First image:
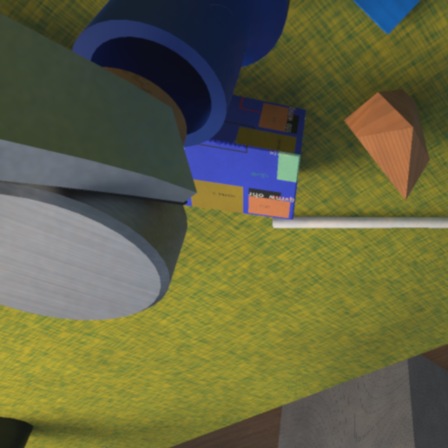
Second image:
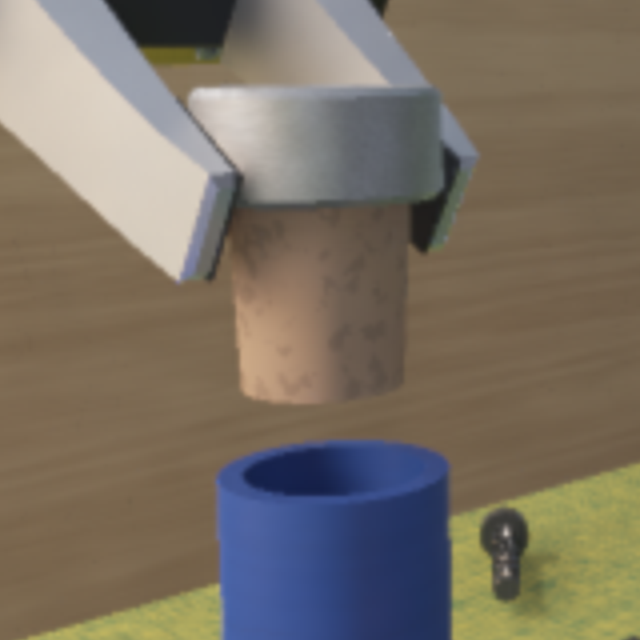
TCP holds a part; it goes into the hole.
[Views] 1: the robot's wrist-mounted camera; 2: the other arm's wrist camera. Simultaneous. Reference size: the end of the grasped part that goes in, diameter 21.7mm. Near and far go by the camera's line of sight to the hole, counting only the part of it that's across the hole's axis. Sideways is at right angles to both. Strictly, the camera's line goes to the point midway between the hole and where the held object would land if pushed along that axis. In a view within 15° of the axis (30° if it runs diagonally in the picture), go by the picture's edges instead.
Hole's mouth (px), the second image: (334, 469)
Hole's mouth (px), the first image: (153, 91)
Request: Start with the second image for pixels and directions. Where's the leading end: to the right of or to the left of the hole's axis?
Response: Left
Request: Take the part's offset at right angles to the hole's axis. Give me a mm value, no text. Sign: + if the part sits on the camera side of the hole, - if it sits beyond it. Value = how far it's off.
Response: -1
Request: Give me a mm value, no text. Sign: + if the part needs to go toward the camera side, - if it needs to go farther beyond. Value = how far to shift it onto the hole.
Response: 1
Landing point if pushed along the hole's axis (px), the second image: (326, 468)
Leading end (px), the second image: (324, 384)
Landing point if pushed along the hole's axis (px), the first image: (146, 87)
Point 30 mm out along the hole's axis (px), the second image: (328, 229)
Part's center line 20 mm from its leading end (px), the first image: (91, 187)
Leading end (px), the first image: (130, 116)
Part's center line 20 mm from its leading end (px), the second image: (319, 224)
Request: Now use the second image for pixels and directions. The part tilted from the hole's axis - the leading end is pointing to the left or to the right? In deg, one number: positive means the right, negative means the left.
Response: 0
